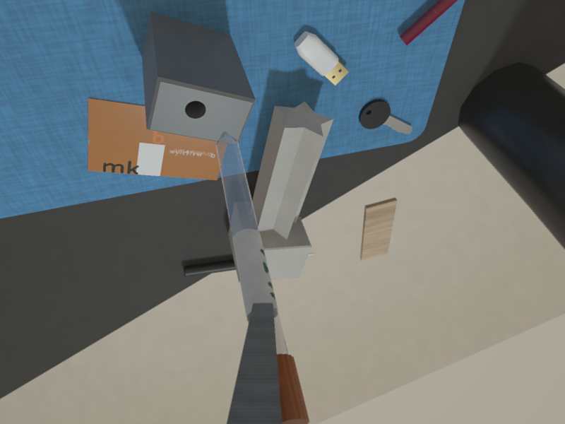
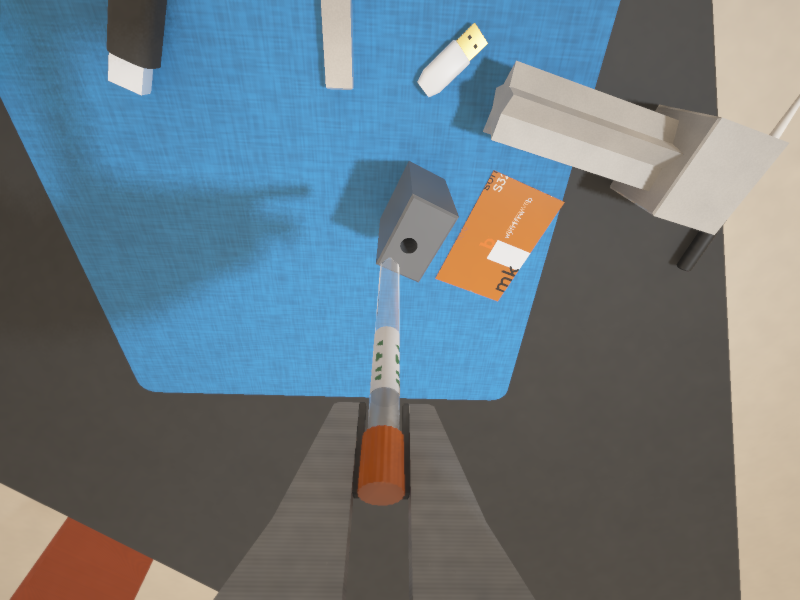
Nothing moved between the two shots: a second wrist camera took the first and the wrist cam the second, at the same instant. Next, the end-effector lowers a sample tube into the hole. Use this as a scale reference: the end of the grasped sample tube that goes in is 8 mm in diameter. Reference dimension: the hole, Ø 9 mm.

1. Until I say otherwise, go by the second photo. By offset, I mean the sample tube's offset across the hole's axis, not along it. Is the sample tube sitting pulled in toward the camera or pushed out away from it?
Pulled in toward the camera, 9.2 mm.

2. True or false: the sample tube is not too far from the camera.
True

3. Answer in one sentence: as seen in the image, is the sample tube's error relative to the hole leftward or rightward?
Its error is leftward.

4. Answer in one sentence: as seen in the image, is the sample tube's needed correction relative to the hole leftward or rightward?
Its needed correction is rightward.

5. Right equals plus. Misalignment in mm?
-9.0 mm

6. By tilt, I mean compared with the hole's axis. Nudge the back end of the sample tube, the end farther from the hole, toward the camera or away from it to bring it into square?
Toward the camera

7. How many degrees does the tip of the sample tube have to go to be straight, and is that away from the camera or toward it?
2°, away from the camera

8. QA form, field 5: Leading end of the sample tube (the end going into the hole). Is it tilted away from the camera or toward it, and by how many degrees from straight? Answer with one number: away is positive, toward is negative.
-2°
